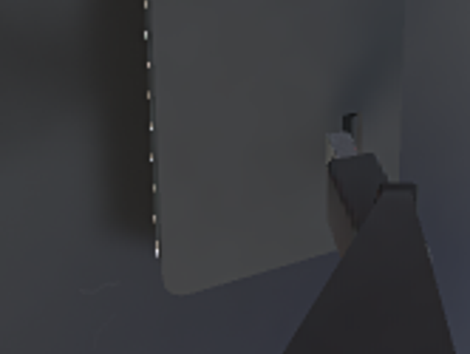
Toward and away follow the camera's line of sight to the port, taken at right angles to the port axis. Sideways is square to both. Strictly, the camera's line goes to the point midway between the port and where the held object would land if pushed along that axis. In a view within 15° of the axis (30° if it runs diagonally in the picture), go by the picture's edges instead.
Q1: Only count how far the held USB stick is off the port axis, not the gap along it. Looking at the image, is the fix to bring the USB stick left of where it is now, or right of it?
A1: The fix is to bring it right.
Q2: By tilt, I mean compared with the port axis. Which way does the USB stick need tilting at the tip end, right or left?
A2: Left
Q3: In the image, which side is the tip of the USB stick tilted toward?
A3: Right
